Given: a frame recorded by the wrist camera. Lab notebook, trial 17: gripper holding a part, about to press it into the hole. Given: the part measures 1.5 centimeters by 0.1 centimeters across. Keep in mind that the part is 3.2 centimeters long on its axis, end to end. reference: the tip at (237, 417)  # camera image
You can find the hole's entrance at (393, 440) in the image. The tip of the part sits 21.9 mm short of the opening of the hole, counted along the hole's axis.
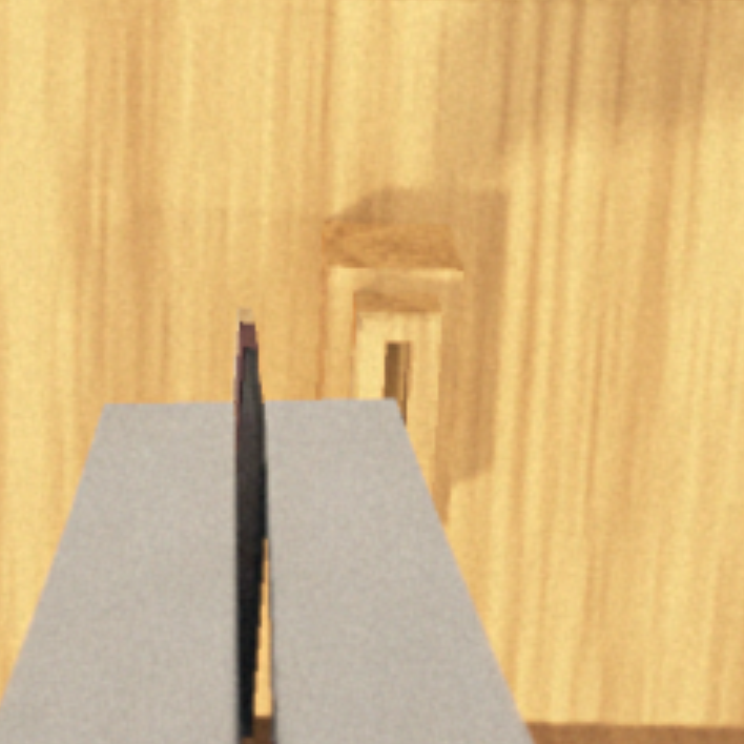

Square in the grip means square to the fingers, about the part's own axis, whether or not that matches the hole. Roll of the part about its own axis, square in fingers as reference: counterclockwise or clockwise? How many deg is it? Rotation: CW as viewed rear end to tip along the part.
clockwise, 5.0°
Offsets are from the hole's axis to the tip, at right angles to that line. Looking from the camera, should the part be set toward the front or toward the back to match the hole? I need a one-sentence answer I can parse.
It should be set toward the back.
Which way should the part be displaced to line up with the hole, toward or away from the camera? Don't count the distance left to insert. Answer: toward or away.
away
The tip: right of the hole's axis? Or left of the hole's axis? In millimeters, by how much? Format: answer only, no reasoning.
left, 10.8 mm
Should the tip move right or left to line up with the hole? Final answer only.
right
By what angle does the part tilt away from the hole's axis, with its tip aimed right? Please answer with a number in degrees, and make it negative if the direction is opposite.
-2.2
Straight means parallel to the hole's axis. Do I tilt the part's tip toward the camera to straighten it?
Yes.
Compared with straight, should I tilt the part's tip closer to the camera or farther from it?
Closer to the camera.
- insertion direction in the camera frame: [-0.01, -0.26, 0.97]
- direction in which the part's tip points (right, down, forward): [-0.04, -0.16, 0.99]
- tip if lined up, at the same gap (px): (416, 570)
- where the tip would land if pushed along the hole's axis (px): (236, 305)
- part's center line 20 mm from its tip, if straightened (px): (238, 553)
